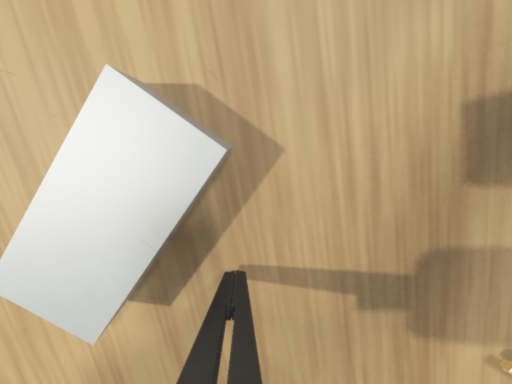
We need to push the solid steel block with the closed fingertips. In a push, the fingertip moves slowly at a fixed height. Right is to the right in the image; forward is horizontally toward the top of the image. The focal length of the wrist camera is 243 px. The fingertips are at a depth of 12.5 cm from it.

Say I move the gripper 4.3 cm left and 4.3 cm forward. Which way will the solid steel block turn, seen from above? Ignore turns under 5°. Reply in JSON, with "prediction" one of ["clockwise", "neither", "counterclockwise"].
{"prediction": "counterclockwise"}
